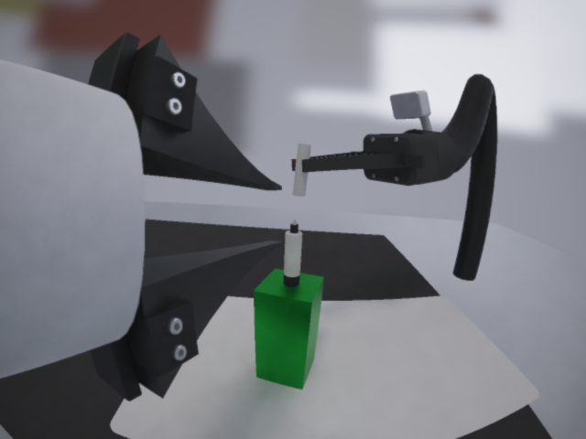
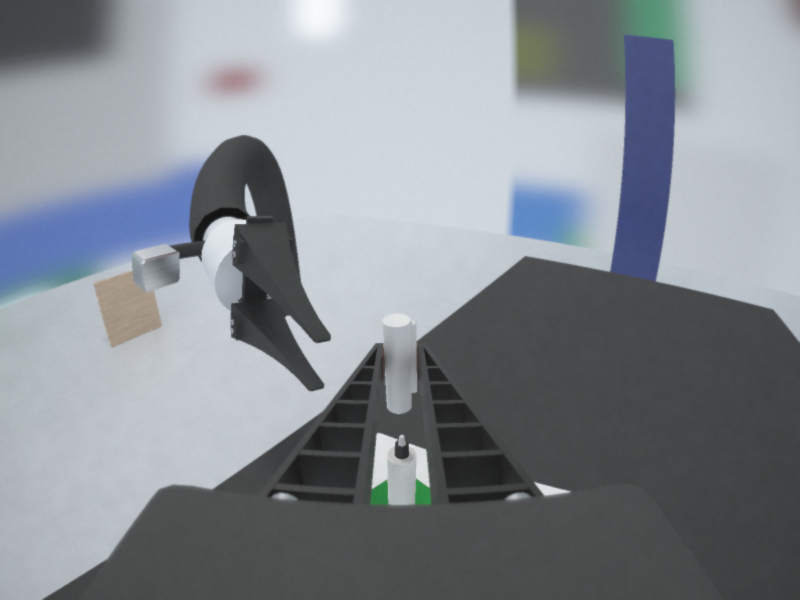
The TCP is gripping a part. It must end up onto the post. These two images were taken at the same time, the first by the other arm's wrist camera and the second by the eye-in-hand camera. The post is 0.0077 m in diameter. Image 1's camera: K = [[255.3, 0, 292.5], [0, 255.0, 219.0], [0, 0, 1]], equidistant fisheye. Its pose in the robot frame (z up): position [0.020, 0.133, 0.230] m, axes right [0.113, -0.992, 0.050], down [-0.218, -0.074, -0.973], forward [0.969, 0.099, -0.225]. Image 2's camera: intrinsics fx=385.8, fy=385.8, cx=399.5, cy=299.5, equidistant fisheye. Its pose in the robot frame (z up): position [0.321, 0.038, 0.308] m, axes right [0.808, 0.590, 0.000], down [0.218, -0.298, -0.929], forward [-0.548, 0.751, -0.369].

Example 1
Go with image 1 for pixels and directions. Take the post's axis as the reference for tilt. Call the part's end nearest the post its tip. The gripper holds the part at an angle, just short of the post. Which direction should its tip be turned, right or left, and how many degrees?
Right, 3 degrees
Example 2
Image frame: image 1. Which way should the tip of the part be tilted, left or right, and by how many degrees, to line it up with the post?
Right, 3 degrees
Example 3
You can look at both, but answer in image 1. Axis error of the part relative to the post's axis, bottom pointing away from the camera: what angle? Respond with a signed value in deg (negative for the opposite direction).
0
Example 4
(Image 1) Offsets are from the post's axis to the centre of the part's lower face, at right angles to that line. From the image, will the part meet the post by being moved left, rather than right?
Yes
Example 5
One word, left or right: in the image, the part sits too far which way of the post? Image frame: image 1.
right
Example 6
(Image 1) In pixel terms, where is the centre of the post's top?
(294, 218)
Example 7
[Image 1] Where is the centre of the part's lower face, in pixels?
(298, 195)
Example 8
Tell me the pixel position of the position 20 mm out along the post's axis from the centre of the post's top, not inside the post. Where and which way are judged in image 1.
(295, 196)
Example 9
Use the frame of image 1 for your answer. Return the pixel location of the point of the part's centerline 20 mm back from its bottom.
(301, 172)
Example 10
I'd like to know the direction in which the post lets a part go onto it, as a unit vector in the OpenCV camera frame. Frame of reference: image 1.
[-0.05, 0.97, 0.22]
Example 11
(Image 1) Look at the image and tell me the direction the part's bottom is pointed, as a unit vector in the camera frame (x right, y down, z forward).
[-0.11, 0.97, 0.22]
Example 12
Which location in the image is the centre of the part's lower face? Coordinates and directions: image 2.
(399, 406)
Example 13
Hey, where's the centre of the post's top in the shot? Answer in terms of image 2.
(401, 436)
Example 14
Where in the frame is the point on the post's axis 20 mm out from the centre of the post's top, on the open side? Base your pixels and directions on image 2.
(402, 404)
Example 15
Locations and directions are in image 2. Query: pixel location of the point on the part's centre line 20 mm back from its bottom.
(398, 370)
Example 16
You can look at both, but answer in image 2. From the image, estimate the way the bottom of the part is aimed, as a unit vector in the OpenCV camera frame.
[0.03, 0.91, 0.42]
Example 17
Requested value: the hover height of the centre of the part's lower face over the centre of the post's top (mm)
20.6
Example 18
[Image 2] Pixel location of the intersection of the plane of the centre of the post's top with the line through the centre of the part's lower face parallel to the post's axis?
(399, 439)
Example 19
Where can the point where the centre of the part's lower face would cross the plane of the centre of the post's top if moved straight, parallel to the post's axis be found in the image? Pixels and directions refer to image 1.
(297, 219)
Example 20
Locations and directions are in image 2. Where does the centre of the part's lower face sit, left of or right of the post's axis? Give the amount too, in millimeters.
1.2 mm left
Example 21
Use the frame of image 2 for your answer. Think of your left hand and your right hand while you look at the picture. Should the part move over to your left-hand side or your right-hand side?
It should move over to the right-hand side.
